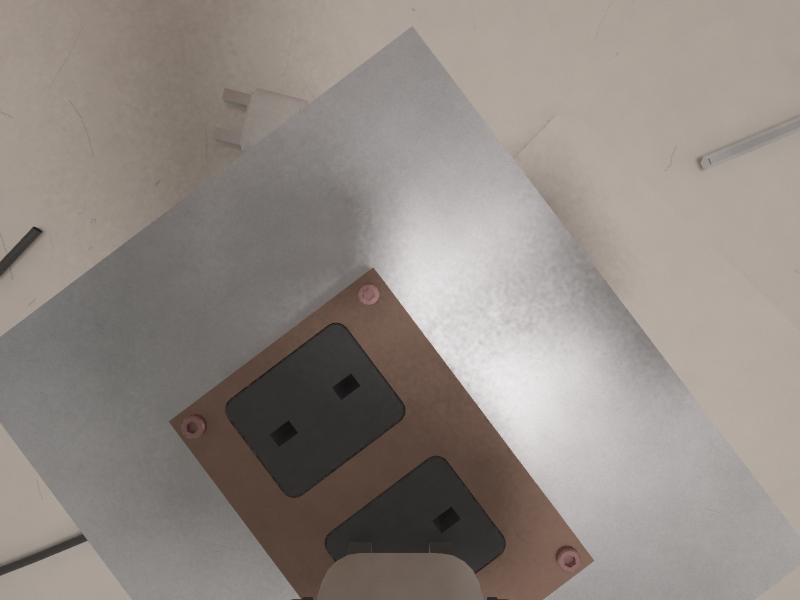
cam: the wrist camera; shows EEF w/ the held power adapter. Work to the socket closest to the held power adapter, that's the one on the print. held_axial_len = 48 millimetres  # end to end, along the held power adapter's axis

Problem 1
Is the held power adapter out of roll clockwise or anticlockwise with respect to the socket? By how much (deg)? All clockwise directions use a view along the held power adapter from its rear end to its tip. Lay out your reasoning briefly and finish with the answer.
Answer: Across its tip, its midline runs from (349, 548) to (451, 548)
Matched to the socket, that would run from (359, 579) to (441, 517)
So it's rolled about 37° clockwise
Final answer: clockwise, 37°

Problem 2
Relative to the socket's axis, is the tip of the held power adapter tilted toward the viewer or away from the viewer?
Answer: away
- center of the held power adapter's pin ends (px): (400, 548)
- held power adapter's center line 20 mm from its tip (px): (400, 598)
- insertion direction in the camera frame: [0.00, 0.01, 1.00]
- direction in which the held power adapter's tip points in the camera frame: [0.00, 0.04, 1.00]
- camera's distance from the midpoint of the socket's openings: 13.3 cm
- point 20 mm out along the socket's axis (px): (418, 595)
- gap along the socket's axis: 1.5 mm
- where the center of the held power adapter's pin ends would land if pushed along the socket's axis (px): (400, 545)
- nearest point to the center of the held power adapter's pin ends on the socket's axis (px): (415, 546)
